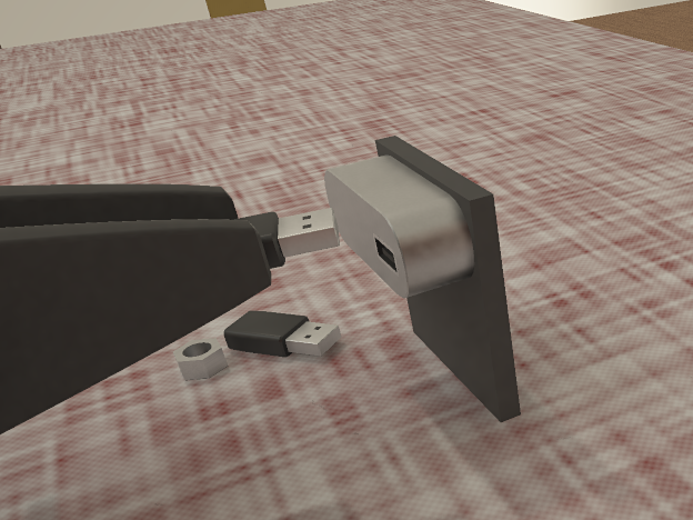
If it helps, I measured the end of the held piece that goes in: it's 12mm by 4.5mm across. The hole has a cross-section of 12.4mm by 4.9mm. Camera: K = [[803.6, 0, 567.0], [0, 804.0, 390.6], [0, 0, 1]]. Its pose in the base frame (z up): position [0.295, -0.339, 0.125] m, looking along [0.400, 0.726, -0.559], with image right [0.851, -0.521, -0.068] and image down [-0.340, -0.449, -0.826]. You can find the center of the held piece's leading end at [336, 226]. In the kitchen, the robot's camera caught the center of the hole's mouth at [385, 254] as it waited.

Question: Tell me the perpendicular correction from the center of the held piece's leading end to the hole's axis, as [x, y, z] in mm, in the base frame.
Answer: [0.0, 5.4, -11.8]

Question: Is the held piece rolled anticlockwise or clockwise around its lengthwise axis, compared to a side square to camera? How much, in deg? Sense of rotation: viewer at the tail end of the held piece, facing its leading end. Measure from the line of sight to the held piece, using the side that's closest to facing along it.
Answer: clockwise, 21°

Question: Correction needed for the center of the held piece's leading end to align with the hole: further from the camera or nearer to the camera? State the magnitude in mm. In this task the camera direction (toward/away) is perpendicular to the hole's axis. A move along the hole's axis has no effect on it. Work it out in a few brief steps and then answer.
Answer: Leading end at [336, 226], hole at [385, 254]
Gap along the axis ≈ 11.0 mm
Pushed straight in, it lands at [384, 213]
Its miss has a component of 10.9 px nearer to the camera
Scale that way ≈ 1.15 px/mm
Offset = 10.9 / 1.15 = 9.5 mm
Final answer: further, 9.5 mm

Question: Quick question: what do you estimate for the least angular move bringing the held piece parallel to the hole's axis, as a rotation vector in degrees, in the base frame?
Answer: [0, 2, 16]

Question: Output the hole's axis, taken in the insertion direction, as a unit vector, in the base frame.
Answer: [1.00, 0.00, 0.00]

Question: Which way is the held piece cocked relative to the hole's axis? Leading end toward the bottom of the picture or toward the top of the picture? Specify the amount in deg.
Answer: down, 4°

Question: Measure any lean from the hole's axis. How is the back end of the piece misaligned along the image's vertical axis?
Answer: Tilted up

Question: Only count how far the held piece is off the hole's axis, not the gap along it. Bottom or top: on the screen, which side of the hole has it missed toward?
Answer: top

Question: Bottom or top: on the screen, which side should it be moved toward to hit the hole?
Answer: bottom

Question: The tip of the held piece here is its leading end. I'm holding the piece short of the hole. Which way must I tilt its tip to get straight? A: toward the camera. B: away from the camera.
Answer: B

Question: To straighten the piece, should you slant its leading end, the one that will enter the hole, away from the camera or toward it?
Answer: away

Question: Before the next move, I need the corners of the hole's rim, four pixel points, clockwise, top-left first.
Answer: [374, 236], [393, 253], [397, 272], [378, 255]

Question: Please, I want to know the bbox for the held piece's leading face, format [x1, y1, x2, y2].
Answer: [332, 206, 340, 246]

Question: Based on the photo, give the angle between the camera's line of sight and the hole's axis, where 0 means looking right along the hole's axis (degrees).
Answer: 75°

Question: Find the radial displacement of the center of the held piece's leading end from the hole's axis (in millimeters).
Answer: 13.0 mm
